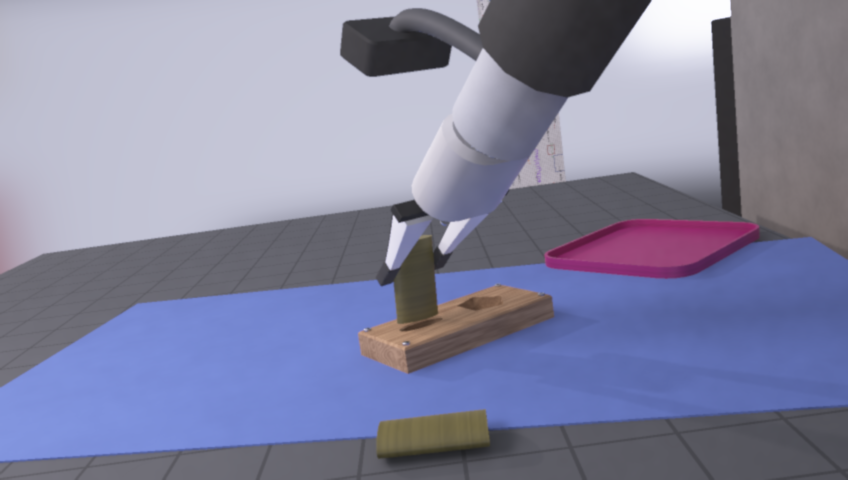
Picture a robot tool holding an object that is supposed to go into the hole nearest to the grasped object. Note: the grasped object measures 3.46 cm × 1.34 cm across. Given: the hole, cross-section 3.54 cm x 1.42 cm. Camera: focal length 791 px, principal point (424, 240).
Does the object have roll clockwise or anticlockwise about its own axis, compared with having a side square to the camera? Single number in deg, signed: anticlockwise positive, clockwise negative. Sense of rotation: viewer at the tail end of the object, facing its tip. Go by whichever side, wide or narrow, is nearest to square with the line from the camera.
33
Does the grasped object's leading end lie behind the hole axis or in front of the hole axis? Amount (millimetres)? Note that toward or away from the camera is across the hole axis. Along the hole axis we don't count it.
Unclear from this view: probably between 8 mm in front and 2 mm behind. I'd look again from closer, or from another side.
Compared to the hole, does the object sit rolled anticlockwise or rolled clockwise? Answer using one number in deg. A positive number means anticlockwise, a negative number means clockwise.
0
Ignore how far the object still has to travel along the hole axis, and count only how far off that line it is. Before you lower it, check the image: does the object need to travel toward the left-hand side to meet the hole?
No
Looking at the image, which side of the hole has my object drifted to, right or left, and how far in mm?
Left, 2 mm
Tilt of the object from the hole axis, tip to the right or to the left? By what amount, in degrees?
3° left
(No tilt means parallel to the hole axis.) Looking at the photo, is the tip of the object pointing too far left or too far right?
It's pointing too far left.
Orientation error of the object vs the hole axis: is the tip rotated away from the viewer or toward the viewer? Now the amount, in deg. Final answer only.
2° toward
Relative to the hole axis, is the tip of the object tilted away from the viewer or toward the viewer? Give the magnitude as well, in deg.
2° toward
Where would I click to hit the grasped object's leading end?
(418, 318)
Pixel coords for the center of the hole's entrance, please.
(422, 323)
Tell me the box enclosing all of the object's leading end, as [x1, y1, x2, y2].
[397, 312, 438, 323]
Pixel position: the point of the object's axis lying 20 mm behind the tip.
(415, 290)
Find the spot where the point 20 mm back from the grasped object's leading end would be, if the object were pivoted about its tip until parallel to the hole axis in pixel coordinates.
(414, 291)
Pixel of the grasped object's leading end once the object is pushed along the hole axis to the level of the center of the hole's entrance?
(419, 324)
